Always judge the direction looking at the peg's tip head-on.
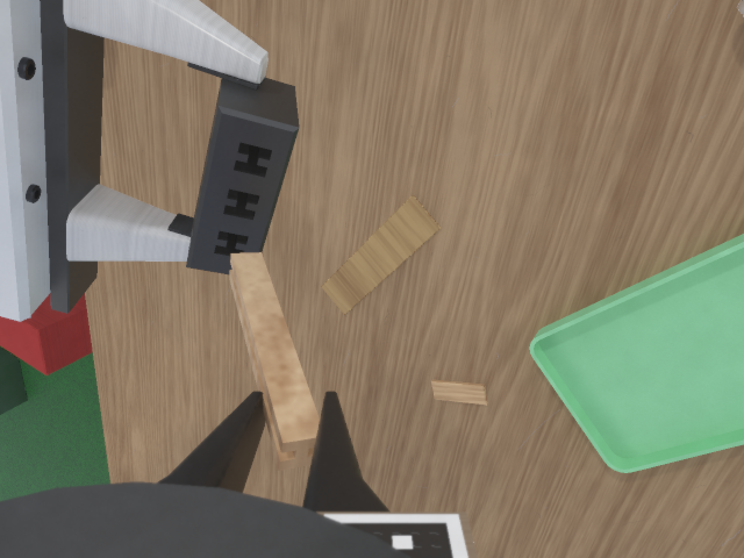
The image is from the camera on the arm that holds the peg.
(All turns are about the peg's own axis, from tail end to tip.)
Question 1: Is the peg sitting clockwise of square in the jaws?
No
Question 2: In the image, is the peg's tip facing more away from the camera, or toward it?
Away
